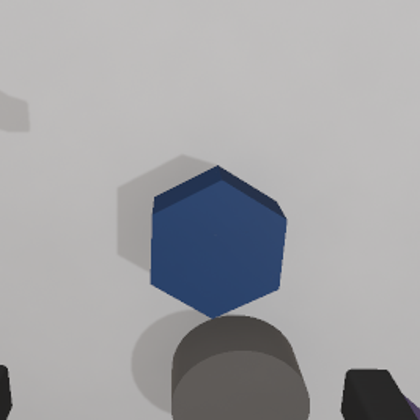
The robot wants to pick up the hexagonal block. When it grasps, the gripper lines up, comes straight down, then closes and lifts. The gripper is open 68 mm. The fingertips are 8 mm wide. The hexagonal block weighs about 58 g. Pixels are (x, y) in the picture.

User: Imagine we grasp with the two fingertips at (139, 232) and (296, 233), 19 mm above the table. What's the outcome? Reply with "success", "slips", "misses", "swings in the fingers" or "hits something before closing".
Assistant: success
